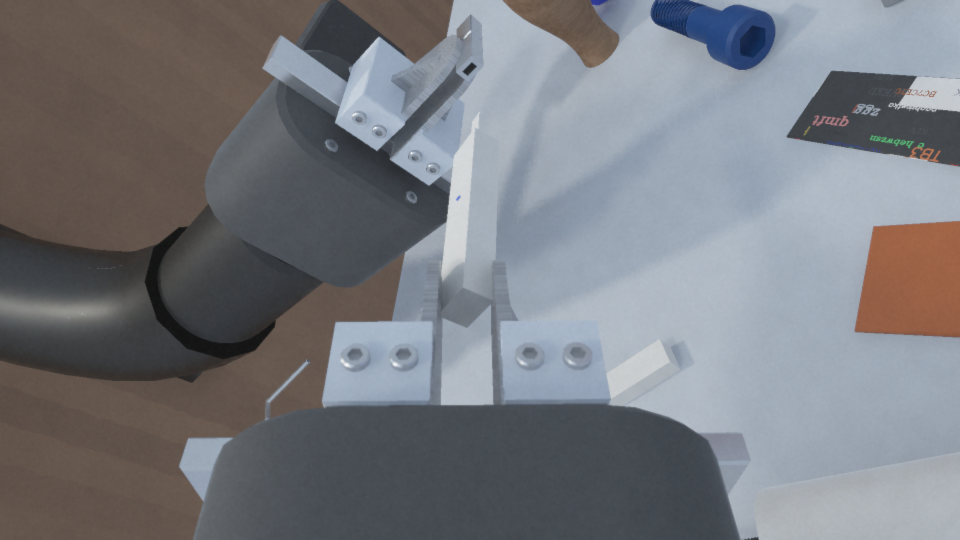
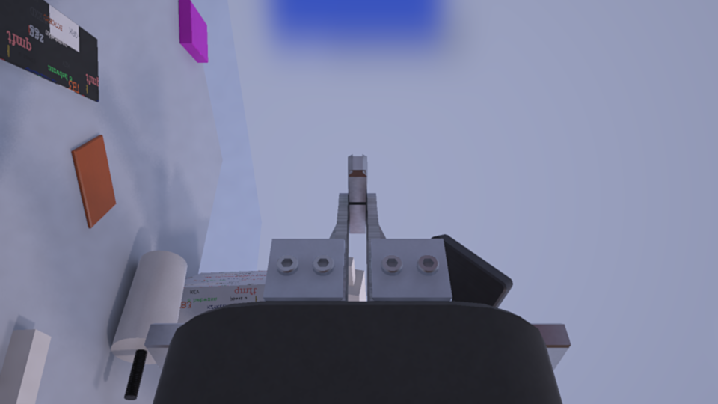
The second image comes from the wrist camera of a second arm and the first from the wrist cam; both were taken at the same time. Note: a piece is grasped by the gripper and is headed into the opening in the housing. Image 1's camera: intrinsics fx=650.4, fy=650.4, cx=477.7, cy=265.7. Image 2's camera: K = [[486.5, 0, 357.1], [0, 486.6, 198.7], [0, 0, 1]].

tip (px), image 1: (478, 118)
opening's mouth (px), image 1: (469, 69)
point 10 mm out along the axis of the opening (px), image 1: (469, 86)
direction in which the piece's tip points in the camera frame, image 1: [0.04, -0.73, 0.69]
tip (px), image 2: (350, 261)
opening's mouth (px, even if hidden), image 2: (357, 223)
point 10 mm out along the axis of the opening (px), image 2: (357, 240)
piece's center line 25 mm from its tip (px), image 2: (353, 294)
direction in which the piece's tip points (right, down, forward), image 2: [-0.04, -0.63, -0.78]
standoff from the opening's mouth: 0.0250 m
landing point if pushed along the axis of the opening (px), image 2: (349, 222)
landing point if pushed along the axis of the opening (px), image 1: (477, 73)
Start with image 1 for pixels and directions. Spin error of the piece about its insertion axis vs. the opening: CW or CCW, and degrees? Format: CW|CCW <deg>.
CCW 10.7
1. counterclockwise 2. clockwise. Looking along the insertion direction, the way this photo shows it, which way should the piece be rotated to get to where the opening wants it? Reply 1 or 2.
2
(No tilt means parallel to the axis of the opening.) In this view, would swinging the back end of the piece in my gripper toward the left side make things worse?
Yes
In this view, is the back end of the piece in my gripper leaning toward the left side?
Yes
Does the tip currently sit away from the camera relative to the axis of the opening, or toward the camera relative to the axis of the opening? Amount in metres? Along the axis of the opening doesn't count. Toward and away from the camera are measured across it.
away, 0.0015 m
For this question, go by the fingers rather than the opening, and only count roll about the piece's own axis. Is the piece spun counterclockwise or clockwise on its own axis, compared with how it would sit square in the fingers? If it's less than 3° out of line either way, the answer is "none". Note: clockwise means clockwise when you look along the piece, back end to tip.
clockwise
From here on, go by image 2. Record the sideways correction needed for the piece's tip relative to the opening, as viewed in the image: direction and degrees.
Right, 2.2°
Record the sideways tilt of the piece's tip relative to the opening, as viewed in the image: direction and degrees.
Left, 2.2°
